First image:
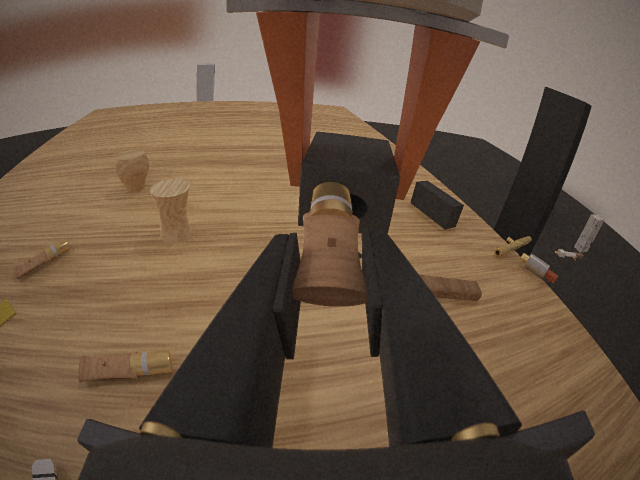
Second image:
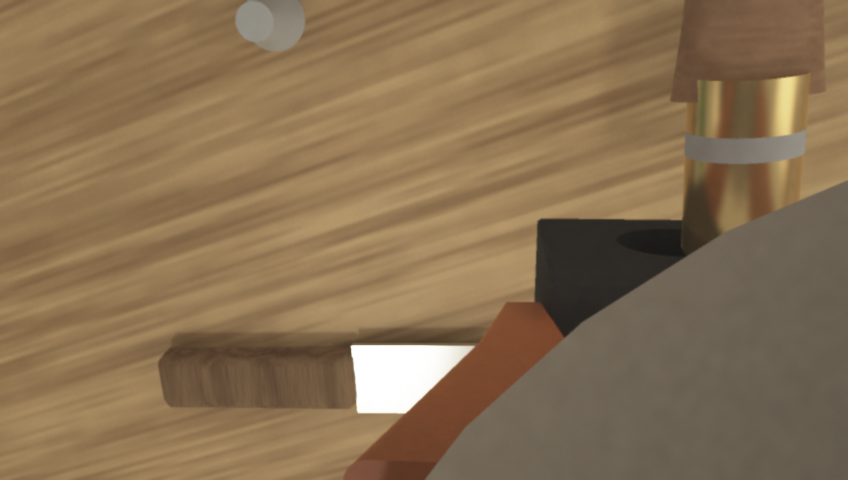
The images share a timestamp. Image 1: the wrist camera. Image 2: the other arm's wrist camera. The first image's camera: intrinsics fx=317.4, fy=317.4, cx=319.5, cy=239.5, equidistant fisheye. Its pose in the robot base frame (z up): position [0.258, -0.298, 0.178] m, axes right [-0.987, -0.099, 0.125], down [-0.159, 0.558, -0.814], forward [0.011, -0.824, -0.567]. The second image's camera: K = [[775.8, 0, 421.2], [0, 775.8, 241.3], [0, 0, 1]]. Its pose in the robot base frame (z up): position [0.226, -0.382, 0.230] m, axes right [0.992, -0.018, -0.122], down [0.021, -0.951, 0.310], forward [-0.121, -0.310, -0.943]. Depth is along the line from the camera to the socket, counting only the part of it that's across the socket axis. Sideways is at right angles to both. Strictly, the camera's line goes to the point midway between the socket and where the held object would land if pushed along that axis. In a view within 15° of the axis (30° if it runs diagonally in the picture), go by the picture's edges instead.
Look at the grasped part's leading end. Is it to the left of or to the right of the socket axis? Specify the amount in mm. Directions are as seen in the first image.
Left, 7.2 mm

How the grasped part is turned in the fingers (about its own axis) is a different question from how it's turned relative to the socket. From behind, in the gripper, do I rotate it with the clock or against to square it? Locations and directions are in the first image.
against

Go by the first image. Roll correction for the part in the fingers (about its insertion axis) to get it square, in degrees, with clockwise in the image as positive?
-8.4°

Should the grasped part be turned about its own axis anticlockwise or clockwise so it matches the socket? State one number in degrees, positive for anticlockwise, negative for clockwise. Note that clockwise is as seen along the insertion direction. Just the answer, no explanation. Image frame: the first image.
-1.2

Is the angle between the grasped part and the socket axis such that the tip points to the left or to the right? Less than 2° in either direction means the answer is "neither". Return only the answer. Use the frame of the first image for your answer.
Left

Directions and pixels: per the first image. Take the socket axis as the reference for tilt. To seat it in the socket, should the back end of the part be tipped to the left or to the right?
left

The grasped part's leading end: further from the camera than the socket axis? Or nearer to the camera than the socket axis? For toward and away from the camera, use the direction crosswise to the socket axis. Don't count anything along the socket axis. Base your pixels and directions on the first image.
Nearer

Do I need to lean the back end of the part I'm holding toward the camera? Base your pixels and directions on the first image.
No.

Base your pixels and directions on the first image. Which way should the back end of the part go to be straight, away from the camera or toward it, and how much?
Away from the camera, 2.4 degrees.

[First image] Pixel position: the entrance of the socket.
[346, 207]

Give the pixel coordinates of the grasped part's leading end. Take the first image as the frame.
[331, 193]

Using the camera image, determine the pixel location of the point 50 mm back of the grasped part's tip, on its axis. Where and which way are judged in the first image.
[330, 264]

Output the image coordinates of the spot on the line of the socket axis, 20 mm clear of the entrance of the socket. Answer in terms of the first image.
[345, 232]

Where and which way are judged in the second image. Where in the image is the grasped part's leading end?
[737, 251]

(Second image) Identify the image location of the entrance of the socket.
[676, 242]

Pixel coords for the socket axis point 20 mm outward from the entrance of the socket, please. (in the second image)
[688, 111]

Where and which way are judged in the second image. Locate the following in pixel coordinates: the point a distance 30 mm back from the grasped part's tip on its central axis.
[750, 39]

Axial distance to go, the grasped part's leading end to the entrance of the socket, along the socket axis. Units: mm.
0.7 mm

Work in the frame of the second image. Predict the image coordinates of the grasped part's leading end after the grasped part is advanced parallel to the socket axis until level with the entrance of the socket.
[736, 255]

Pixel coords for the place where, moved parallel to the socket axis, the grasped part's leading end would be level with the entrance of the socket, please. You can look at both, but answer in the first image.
[331, 193]

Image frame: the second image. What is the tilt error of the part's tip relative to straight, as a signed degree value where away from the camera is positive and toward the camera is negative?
+3.4°
